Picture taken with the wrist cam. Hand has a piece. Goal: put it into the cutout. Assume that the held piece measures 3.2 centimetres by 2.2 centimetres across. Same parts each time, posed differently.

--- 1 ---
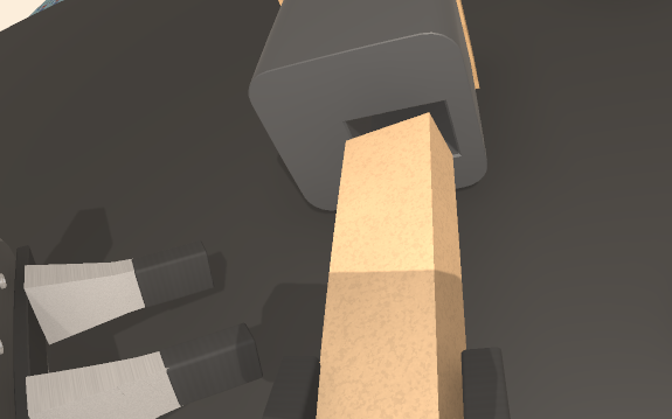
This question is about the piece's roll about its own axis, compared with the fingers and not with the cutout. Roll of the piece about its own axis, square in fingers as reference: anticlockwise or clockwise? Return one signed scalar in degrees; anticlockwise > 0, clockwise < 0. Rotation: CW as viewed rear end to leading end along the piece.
+17
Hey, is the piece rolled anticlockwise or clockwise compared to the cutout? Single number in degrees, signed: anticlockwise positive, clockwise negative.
+10
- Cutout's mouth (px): (403, 139)
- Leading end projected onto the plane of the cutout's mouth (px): (399, 135)
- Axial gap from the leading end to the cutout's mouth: 6.9 mm

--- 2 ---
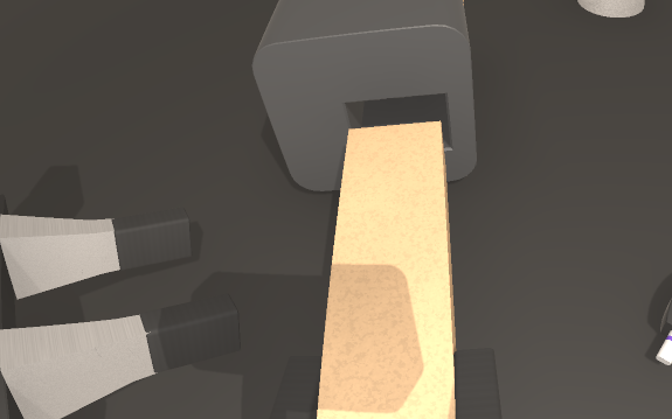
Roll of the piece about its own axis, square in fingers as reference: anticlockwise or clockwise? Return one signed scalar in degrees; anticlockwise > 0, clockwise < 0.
0
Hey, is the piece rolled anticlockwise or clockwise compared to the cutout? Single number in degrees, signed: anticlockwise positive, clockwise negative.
0
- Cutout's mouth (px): (399, 127)
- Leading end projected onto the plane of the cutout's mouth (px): (399, 127)
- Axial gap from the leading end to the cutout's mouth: 11.5 mm

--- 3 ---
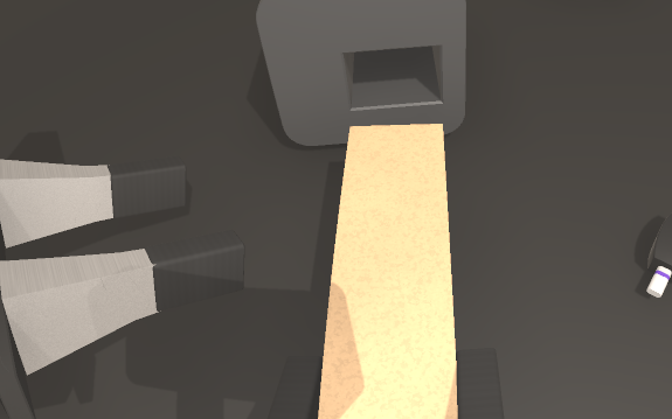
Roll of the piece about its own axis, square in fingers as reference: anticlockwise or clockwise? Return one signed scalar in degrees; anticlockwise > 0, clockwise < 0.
-4
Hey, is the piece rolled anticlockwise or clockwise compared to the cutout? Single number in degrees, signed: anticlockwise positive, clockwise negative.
-1
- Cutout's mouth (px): (393, 79)
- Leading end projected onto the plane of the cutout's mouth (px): (395, 97)
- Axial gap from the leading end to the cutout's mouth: 30.0 mm

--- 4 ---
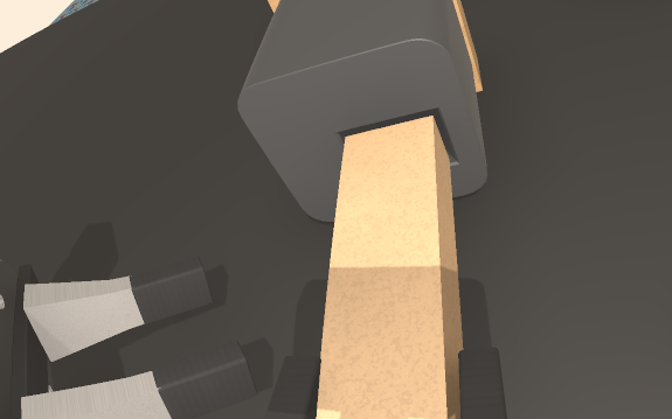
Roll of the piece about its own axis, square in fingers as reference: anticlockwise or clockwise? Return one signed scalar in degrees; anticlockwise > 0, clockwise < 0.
+11
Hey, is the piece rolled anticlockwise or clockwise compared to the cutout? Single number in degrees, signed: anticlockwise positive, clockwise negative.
0
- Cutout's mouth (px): (398, 148)
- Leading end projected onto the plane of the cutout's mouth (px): (398, 148)
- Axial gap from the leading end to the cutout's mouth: 0.2 mm
